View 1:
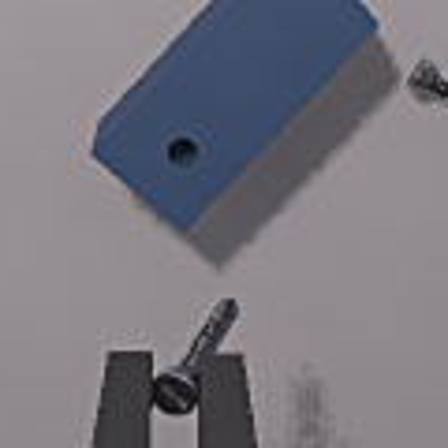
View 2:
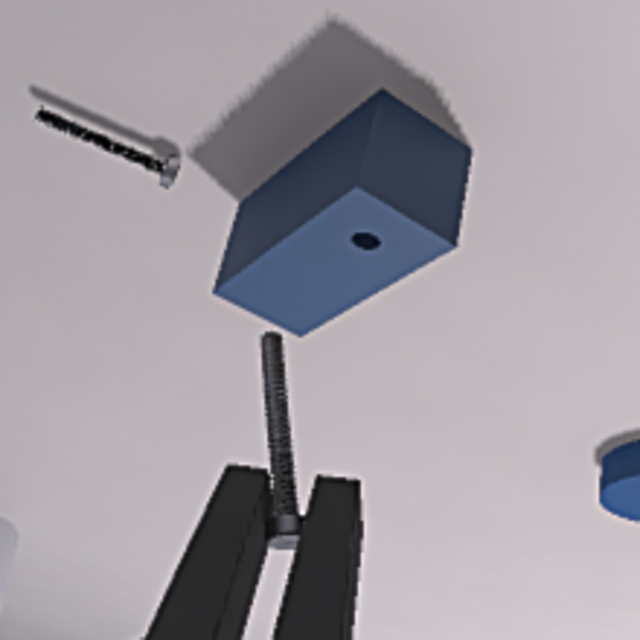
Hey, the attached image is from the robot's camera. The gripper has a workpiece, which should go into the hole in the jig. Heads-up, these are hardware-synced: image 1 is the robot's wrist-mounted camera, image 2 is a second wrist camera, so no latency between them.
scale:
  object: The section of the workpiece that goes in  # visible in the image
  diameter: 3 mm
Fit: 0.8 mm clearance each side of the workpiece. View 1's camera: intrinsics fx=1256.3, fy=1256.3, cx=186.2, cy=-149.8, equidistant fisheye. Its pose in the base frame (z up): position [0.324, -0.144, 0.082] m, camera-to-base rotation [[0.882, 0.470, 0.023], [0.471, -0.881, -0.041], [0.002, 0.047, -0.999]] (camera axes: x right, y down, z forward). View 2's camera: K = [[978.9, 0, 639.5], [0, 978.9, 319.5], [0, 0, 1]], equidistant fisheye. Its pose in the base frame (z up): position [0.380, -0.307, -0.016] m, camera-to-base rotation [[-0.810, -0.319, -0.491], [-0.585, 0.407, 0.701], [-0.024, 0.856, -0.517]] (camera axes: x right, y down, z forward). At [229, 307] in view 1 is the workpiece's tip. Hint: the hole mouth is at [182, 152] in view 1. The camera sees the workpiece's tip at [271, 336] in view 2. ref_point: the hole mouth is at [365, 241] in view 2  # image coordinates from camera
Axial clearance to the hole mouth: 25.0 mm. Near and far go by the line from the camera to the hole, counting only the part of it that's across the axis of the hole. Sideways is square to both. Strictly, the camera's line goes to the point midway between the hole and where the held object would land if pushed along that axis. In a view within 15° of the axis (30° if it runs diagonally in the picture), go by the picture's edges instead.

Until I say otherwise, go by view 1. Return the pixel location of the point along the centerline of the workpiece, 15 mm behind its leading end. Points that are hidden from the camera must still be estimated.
[200, 354]

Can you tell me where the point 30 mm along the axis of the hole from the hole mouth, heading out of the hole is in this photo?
[182, 219]

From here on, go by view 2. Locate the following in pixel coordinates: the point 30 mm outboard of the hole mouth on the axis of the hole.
[328, 427]

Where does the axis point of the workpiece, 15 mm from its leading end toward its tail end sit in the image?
[280, 447]

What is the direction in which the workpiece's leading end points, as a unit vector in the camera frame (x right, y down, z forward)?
[-0.25, -0.85, 0.47]

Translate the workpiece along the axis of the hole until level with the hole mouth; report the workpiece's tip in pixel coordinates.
[312, 177]

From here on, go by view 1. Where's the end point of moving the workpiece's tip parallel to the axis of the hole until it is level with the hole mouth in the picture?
[224, 241]

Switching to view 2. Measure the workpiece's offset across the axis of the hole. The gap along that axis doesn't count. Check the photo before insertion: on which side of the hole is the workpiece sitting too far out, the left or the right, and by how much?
The left, 10 mm

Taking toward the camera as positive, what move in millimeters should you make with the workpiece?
-12 mm

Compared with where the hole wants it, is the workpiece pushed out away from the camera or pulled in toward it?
Pulled in

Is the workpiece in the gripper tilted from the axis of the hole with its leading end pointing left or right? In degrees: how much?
15° left

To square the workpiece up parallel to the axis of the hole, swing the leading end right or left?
right

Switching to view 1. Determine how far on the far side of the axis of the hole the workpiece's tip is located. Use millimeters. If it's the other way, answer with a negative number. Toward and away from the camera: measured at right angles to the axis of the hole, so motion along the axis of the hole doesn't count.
14

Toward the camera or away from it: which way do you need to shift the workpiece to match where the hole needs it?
Toward
